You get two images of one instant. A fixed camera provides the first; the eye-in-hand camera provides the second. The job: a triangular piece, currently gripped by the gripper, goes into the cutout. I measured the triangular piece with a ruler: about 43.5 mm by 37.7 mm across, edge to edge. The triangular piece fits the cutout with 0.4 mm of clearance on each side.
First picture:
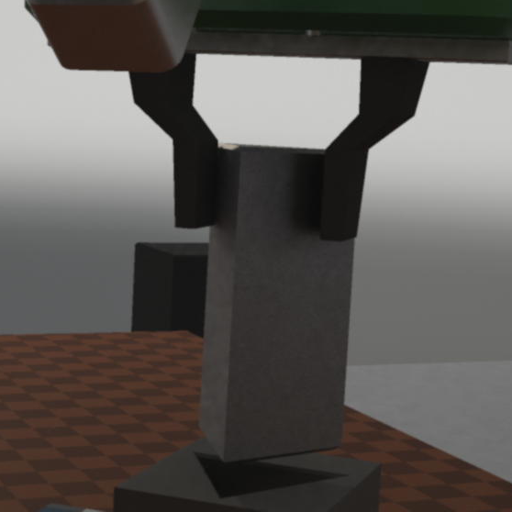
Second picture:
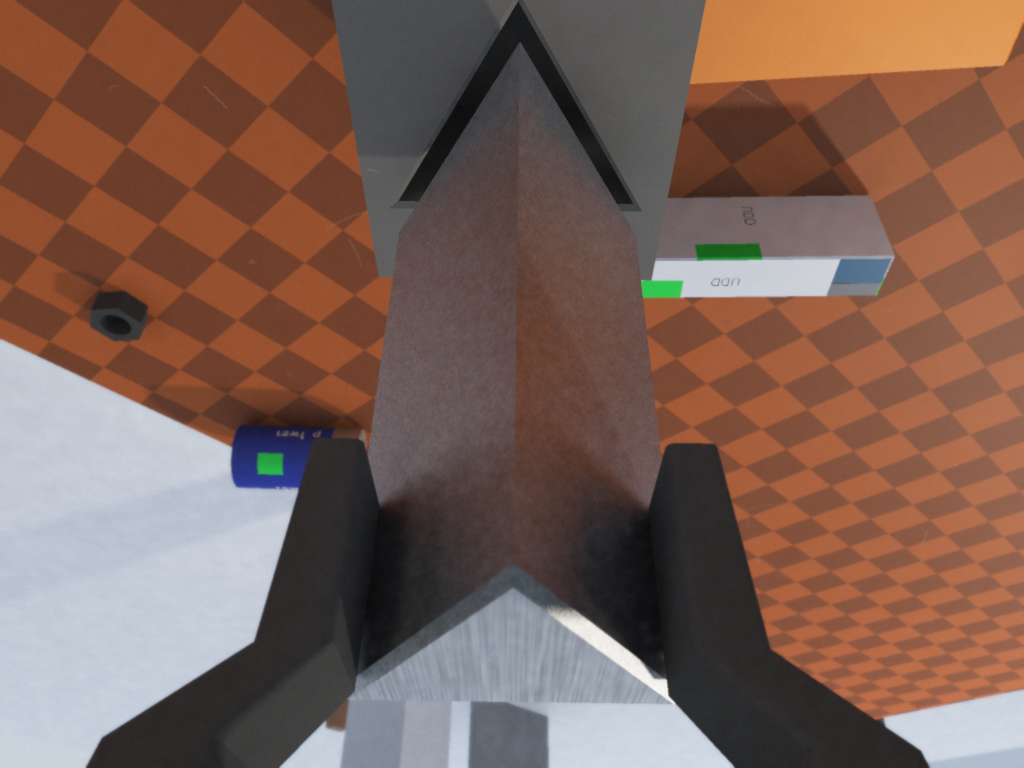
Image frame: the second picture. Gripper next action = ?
It's lined up and straight, so guide it straight in.
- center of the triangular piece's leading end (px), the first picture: (254, 448)
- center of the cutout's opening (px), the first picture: (254, 474)
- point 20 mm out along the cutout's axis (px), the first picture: (257, 404)
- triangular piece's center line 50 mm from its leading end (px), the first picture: (264, 272)
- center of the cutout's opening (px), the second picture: (516, 148)
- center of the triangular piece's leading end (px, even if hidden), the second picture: (518, 174)
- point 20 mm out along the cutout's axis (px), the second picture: (515, 222)
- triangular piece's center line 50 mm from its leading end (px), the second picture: (515, 411)
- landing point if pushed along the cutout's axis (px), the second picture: (518, 148)
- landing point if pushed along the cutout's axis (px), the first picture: (252, 474)
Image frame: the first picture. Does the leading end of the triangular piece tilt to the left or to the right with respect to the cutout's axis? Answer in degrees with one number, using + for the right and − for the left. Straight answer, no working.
0
